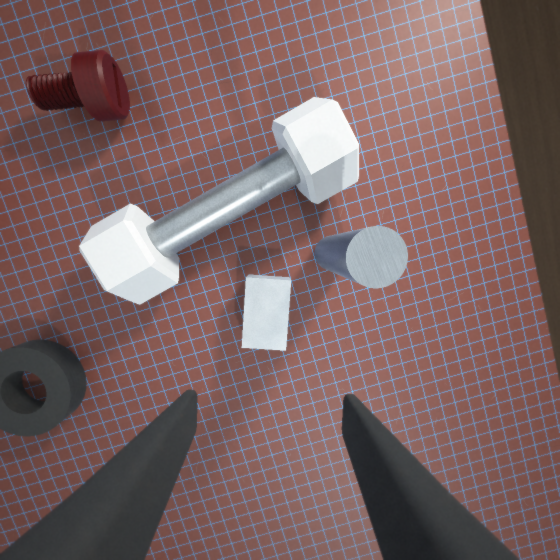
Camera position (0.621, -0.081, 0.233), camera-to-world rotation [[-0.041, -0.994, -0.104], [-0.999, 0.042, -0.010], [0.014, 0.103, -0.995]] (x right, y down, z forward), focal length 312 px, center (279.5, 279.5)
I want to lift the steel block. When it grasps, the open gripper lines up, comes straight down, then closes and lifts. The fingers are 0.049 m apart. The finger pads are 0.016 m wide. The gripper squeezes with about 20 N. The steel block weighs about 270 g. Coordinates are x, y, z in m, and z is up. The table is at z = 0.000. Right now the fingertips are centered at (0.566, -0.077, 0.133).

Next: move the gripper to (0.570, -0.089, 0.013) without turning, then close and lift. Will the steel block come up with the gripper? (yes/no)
no
